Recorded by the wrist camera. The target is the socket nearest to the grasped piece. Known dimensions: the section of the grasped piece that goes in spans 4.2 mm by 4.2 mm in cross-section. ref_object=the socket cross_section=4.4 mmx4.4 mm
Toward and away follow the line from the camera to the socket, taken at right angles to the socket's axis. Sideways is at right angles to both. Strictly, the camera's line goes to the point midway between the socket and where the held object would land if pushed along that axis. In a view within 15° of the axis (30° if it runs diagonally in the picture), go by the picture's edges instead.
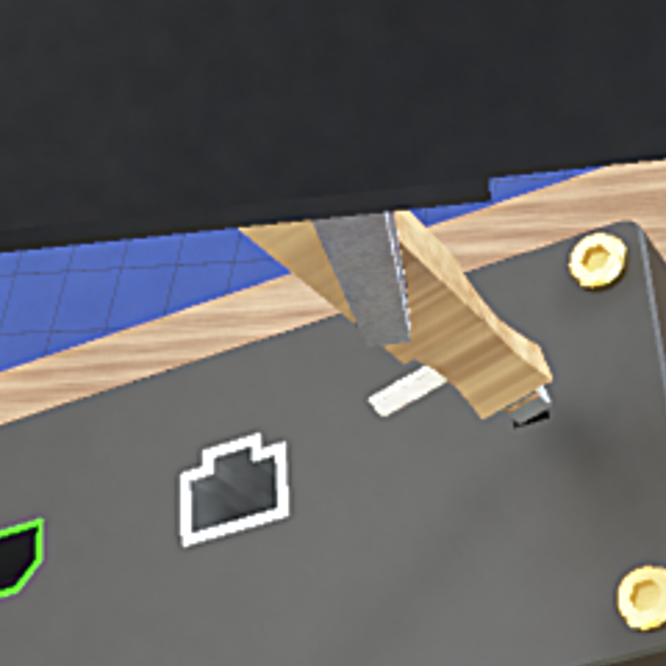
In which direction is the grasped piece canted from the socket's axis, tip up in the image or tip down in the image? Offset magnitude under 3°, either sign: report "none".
none
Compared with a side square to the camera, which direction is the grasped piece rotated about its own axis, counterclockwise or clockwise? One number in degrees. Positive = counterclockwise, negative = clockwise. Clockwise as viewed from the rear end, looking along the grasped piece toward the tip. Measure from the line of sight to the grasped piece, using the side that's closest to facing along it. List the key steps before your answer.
Across its tip, its midline runs from [513, 409] to [546, 391]
Square to the camera, that would run from [517, 414] to [542, 386]
So it's rolled about 22° clockwise
Final answer: -22
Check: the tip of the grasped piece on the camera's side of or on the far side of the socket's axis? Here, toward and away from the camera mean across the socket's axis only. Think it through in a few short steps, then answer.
Tip at [529, 400], socket at [529, 406]
Gap along the axis ≈ 5.0 mm
Pushed straight in, it lands at [547, 417]
Its miss has a component of 20.8 px towards the camera
Scale that way ≈ 7.36 px/mm
Offset = 20.8 / 7.36 = 2.8 mm
Final answer: camera's side
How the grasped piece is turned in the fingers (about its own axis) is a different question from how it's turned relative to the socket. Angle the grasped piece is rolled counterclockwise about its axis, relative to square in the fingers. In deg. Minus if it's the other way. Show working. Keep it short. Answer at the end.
Across its tip, its midline runs from [513, 409] to [546, 391]
Square in the fingers, that would run from [512, 405] to [547, 395]
So it's rolled about 14° counterclockwise
Final answer: +14
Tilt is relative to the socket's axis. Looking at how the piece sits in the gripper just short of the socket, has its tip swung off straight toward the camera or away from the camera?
Its tip has swung 2° away from the camera.
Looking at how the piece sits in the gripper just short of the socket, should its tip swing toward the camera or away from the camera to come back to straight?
Its tip should swing 2° toward the camera.
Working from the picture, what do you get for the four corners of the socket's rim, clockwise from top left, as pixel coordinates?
[509, 394], [545, 383], [549, 418], [513, 428]
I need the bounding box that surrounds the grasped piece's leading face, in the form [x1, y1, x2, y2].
[507, 376, 552, 424]
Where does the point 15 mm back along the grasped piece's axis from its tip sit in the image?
[473, 350]
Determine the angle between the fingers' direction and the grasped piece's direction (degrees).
22
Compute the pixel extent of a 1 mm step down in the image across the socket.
8.8
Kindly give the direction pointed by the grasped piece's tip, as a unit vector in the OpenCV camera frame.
[0.39, 0.33, 0.86]
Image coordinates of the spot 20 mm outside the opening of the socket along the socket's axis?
[454, 332]
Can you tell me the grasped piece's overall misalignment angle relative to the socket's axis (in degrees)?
3
